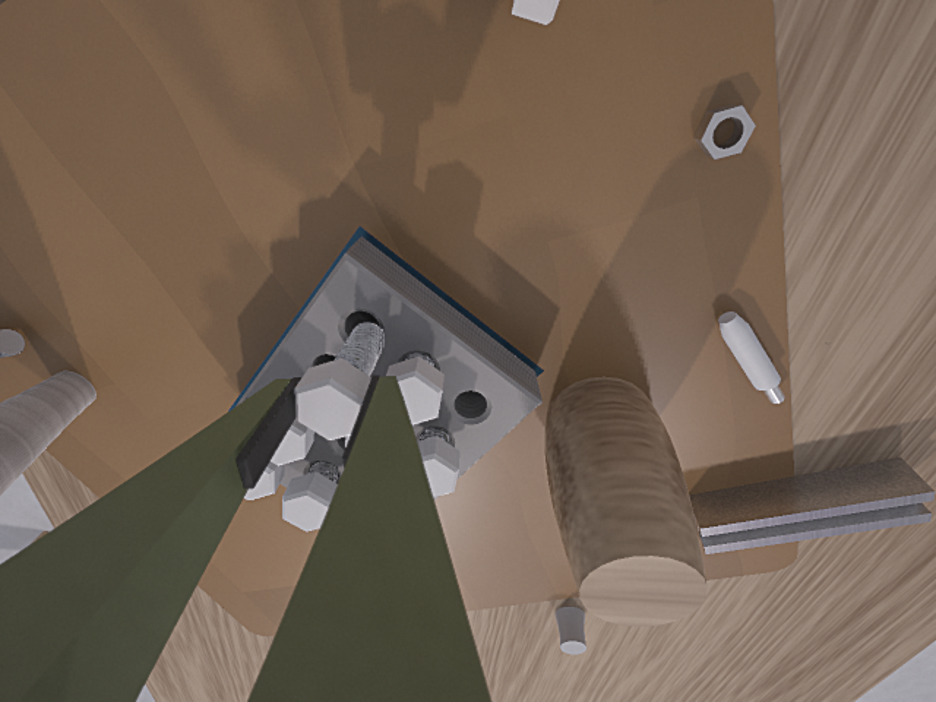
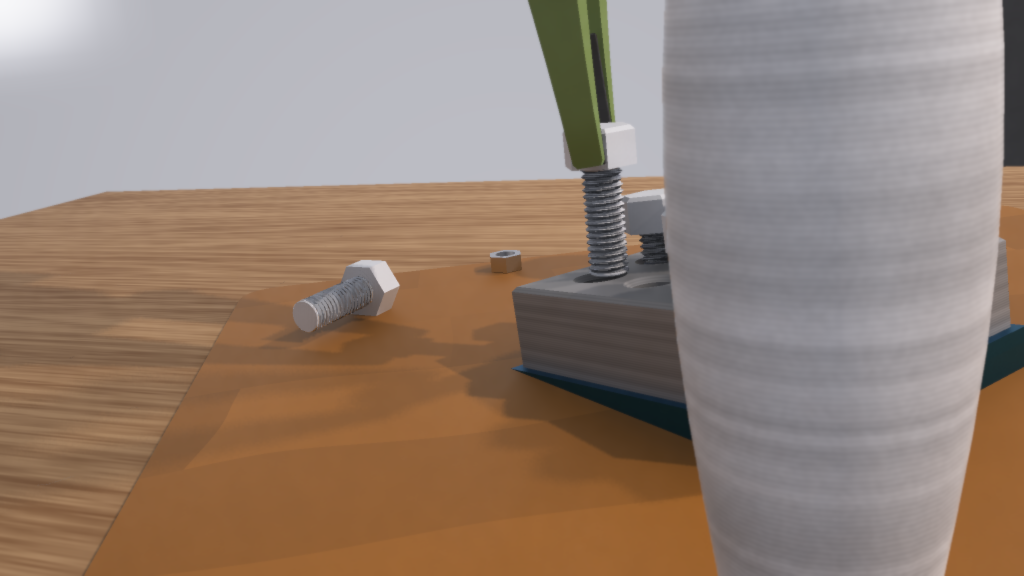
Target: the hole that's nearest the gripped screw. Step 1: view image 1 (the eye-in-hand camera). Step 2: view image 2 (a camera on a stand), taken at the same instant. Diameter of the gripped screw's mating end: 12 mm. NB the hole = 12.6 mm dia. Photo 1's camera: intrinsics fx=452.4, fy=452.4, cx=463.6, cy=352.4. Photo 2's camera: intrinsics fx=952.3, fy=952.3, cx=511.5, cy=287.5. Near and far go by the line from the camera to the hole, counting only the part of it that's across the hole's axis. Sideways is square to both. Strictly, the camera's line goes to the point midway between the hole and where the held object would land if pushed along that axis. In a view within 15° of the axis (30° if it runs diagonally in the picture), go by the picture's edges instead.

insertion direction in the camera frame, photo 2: [0.15, 0.97, 0.18]
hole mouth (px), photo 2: [600, 276]
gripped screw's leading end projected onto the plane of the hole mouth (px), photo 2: [609, 274]
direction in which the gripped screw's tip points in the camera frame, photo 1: [0.08, -0.51, 0.86]
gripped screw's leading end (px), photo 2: [609, 272]
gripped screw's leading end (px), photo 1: [369, 336]
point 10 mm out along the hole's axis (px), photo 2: [595, 243]
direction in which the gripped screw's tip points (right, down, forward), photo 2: [0.10, 0.96, 0.25]
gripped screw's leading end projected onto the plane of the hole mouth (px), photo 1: [369, 336]
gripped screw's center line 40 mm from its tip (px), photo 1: [331, 407]
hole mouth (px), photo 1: [361, 329]
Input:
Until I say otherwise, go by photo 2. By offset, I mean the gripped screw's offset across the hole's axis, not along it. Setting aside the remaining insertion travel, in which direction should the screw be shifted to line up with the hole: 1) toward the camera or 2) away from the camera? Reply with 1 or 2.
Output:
1
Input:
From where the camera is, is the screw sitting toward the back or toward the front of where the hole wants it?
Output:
back
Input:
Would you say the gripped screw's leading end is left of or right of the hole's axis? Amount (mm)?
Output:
right, 3 mm
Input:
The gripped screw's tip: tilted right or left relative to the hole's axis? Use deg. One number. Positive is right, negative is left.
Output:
-3.1
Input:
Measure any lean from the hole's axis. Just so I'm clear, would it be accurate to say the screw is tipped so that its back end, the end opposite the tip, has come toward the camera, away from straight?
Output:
Yes
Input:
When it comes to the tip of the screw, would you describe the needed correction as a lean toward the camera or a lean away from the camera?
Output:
Toward
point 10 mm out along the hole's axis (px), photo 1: [354, 342]
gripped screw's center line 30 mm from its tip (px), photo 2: [601, 170]
